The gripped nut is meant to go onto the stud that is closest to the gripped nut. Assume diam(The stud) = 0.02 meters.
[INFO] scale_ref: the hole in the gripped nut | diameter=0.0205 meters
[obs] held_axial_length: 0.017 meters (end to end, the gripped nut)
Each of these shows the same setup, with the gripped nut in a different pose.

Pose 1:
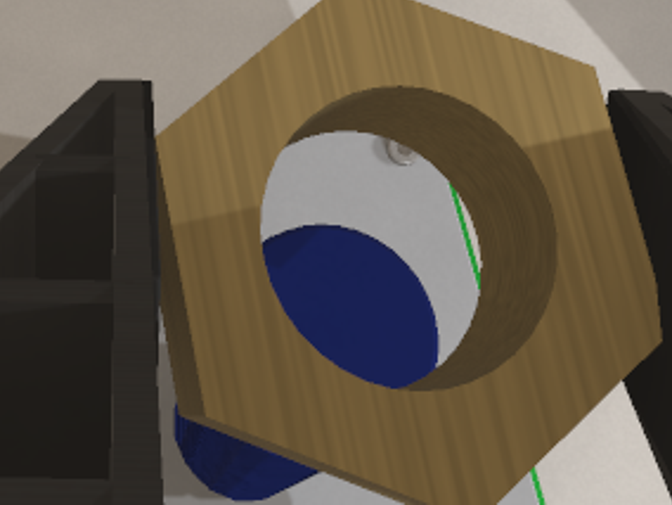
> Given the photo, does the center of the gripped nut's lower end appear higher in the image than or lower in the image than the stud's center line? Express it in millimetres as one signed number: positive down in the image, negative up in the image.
-4
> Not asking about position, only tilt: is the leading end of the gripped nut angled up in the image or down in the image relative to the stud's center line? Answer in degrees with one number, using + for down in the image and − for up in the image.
-6

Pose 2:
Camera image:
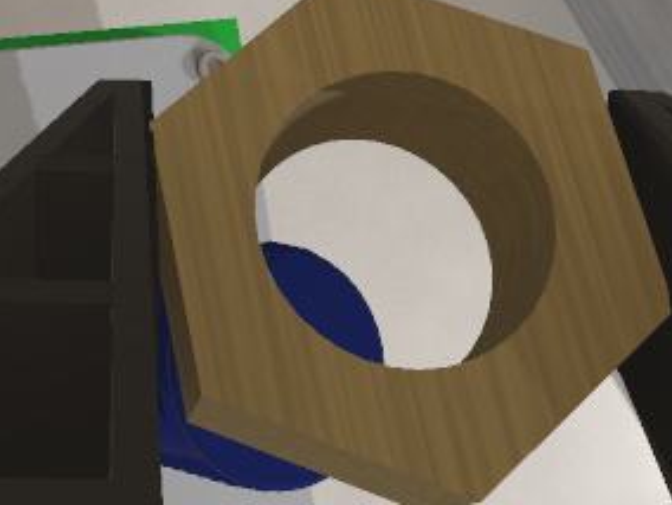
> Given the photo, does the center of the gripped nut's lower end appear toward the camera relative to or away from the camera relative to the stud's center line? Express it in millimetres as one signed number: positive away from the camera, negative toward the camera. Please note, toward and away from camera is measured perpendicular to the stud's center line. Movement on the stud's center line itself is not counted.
+4
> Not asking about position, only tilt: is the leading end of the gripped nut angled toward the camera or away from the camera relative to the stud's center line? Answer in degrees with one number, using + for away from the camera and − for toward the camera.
+18

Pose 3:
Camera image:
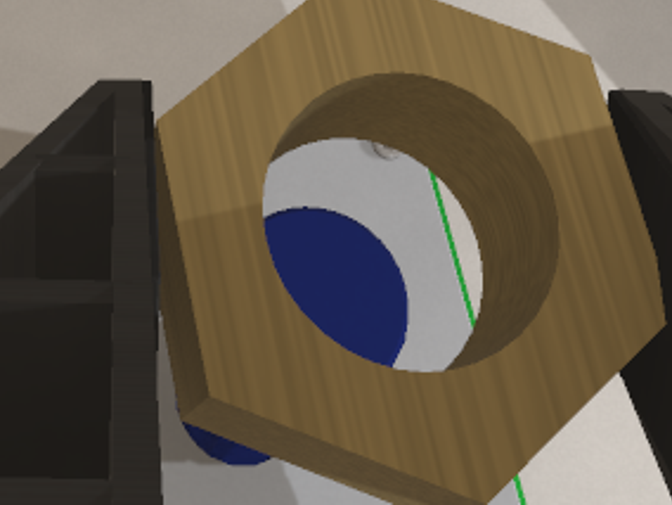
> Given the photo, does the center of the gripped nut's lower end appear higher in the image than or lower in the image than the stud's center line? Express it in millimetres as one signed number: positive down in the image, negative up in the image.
+2
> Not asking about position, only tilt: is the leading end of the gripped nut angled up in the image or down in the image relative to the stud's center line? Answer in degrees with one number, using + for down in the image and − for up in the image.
-1

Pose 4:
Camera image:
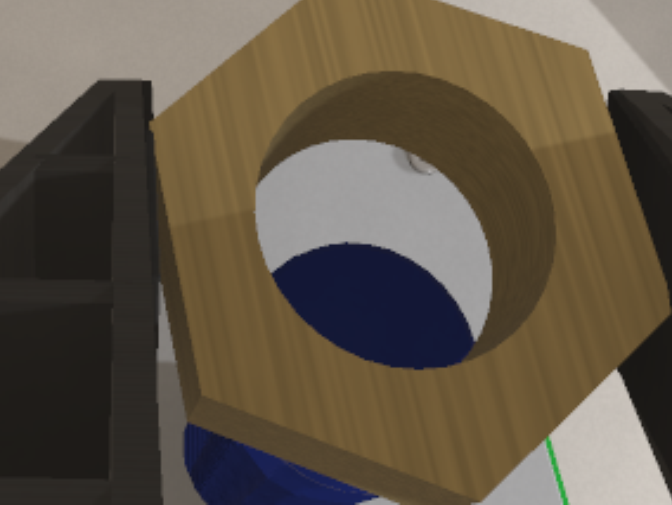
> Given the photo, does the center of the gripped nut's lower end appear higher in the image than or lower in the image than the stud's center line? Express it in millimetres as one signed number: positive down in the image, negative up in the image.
-7
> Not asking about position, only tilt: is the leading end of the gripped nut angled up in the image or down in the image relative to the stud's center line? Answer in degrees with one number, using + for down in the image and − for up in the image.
0

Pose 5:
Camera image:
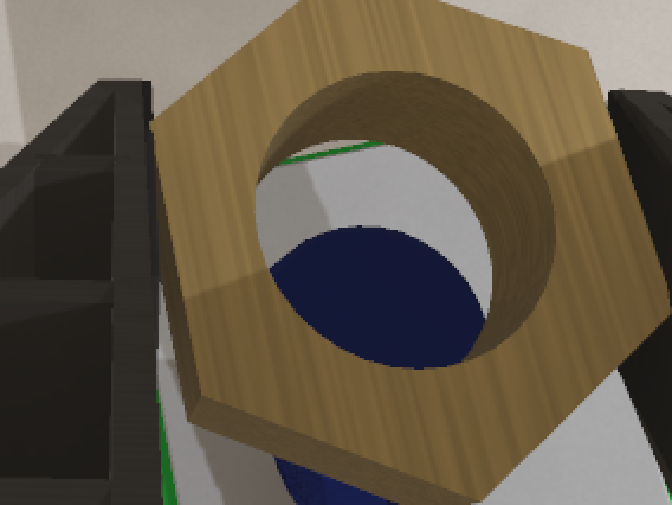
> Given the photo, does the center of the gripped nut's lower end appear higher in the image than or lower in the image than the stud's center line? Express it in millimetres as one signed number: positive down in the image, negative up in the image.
-5
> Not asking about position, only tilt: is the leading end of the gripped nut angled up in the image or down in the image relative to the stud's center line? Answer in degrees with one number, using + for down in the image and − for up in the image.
-2

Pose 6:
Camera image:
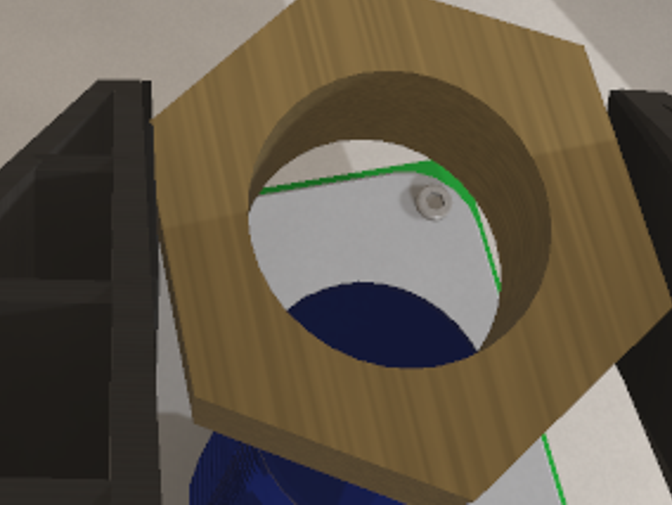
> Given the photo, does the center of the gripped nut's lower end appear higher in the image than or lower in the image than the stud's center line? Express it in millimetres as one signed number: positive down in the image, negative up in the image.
-10
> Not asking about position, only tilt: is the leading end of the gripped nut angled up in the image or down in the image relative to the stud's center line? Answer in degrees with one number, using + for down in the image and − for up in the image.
-2

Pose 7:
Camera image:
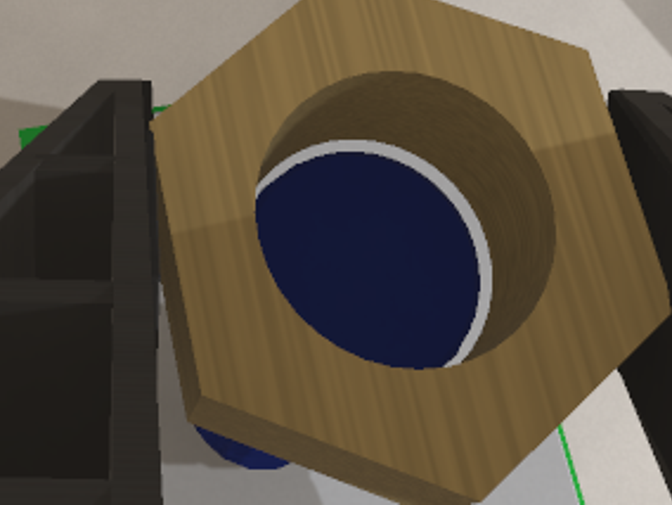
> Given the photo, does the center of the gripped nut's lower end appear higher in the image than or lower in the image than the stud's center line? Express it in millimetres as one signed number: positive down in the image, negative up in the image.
0
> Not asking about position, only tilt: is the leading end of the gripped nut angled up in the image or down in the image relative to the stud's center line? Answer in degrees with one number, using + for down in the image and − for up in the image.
0

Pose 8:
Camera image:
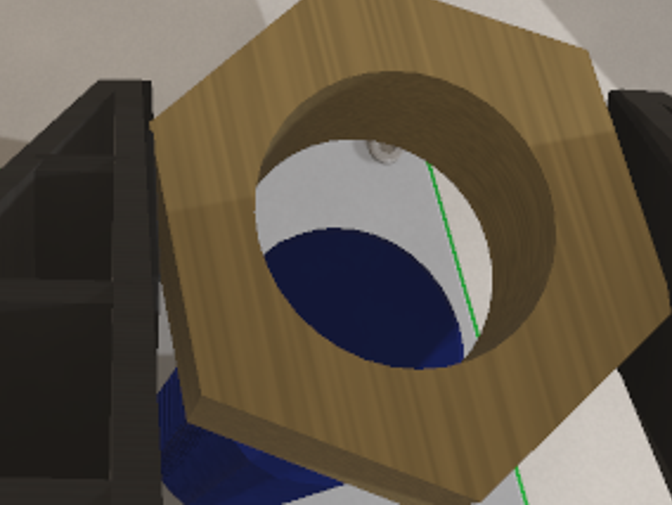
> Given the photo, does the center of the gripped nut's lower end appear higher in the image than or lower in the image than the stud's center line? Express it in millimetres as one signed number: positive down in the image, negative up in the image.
-6
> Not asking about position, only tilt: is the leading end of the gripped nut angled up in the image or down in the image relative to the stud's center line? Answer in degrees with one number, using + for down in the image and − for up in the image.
0
